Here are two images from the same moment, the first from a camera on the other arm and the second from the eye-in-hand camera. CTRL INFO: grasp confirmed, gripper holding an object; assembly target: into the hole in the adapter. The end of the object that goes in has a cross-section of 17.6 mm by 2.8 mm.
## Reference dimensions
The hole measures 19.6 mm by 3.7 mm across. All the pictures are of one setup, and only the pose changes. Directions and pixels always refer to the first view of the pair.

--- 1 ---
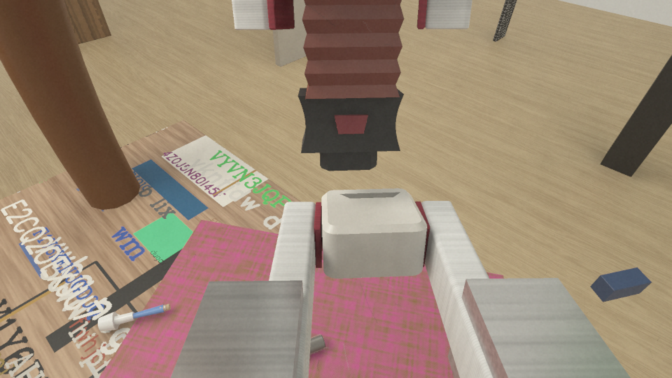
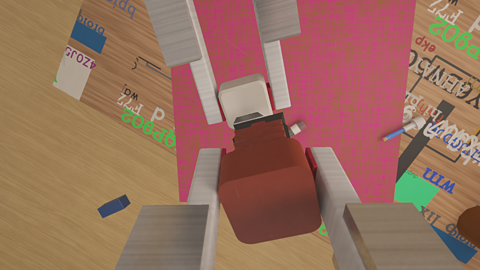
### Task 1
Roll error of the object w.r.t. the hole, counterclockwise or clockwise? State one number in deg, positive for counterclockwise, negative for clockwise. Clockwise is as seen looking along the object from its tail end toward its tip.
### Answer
0
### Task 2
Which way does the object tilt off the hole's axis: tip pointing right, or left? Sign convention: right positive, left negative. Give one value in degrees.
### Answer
0
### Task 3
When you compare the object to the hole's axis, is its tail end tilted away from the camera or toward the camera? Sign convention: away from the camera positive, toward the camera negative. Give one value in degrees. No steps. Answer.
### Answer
0
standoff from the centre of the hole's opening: 8.5 mm

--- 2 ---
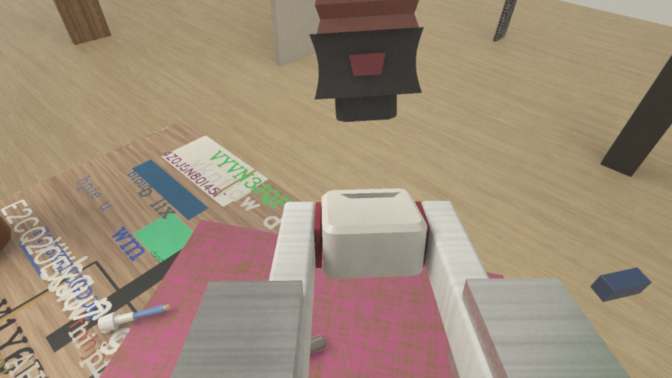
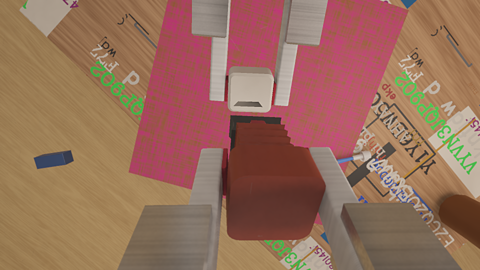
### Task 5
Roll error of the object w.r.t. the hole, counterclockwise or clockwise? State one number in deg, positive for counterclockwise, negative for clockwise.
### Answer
-2
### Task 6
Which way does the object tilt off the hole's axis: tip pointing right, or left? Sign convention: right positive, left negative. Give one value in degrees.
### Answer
+3
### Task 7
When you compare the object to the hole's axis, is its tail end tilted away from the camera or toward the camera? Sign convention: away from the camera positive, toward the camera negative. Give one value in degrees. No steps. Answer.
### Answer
+1
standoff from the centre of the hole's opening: 23.9 mm

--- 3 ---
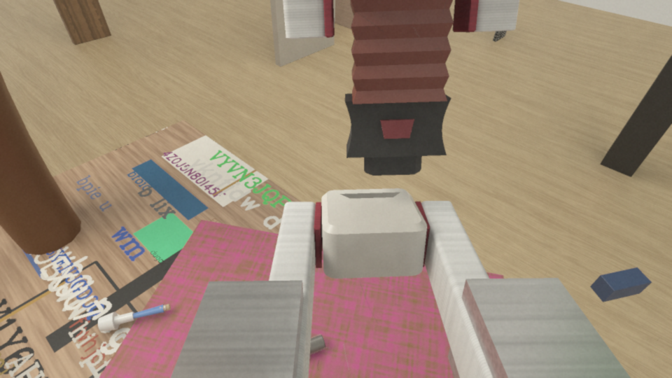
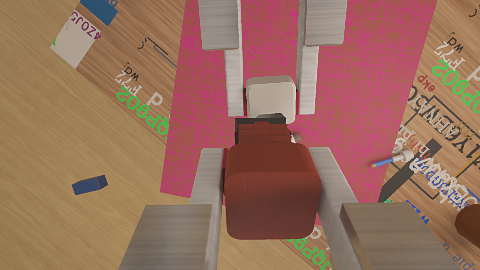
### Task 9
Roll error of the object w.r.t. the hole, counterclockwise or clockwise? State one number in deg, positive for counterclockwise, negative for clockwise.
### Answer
-4
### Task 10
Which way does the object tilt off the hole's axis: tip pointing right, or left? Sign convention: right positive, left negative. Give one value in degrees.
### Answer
+2
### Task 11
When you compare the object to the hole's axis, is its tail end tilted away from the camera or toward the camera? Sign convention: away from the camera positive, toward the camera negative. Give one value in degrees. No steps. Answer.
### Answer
+1
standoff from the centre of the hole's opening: 7.0 mm

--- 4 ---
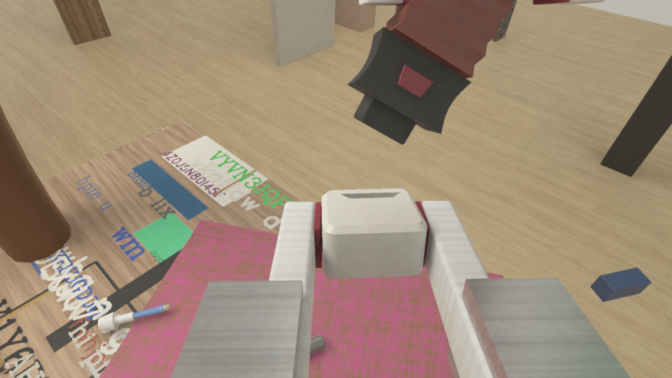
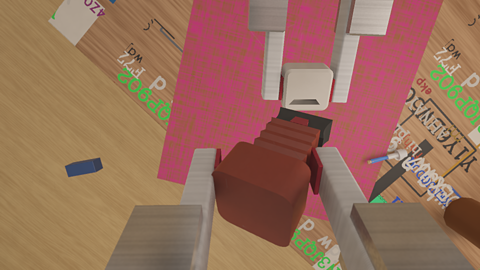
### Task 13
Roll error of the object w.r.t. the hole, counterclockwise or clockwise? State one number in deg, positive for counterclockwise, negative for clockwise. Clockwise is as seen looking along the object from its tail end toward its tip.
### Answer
+1
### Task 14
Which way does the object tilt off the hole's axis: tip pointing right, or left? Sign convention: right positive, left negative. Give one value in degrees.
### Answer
-27
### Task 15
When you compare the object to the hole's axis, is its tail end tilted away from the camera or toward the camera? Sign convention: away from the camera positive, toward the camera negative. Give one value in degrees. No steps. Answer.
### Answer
+16
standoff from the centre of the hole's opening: 20.2 mm

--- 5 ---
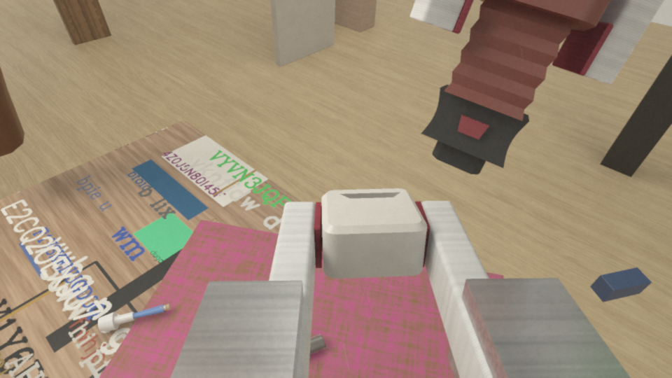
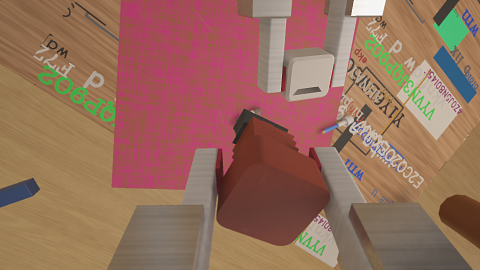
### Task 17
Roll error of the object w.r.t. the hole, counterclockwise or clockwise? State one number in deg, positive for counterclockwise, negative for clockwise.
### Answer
-28
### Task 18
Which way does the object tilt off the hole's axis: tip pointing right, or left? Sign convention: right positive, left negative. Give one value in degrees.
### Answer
-17
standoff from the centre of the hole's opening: 3.7 mm
